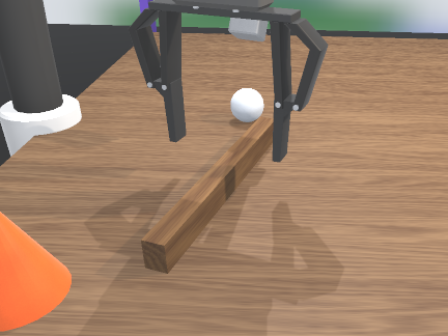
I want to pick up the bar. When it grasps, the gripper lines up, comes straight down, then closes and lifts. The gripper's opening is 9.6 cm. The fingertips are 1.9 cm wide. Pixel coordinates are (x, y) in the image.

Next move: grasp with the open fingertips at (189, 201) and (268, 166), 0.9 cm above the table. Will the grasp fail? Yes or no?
Yes
